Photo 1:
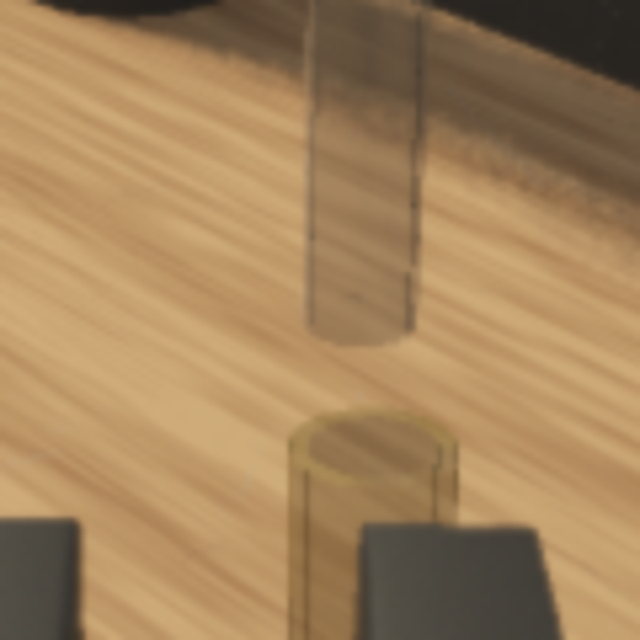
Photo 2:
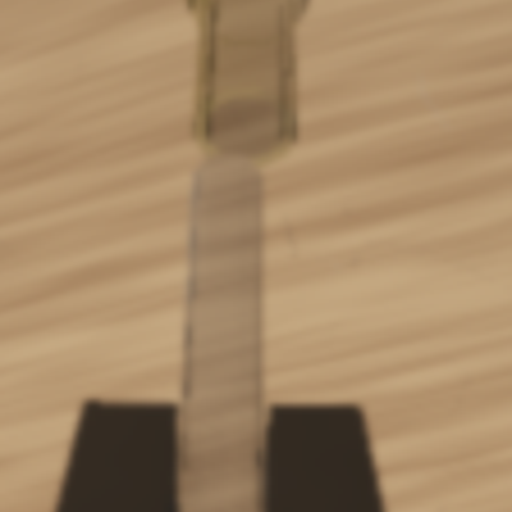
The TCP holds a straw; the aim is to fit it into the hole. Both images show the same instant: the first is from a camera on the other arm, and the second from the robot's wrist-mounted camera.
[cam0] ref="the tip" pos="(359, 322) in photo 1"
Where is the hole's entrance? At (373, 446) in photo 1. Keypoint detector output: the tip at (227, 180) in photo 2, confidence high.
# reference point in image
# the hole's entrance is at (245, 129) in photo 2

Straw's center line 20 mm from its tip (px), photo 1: (366, 86)
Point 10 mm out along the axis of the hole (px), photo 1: (376, 335)
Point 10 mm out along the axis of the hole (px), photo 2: (244, 175)
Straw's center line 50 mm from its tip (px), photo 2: (220, 484)
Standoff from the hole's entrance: 1.01 cm
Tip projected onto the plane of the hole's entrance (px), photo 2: (228, 133)
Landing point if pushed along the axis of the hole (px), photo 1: (356, 435)

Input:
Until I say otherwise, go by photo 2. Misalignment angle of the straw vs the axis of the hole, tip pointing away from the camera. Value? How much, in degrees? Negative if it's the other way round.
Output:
0

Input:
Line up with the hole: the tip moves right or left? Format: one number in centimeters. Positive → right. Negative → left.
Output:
0.22
